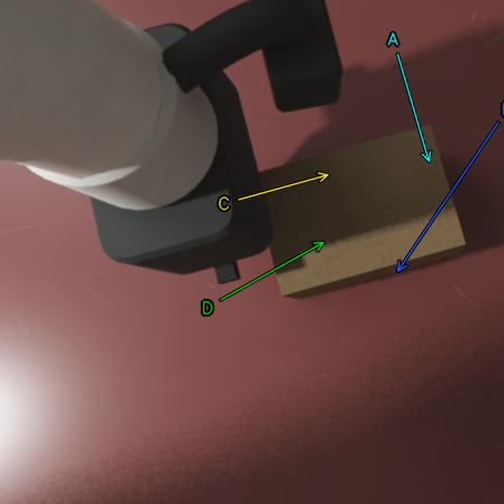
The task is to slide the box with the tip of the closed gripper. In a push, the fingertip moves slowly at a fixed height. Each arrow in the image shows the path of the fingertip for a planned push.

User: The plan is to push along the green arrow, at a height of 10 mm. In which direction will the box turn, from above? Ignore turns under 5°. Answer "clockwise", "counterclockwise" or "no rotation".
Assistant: no rotation
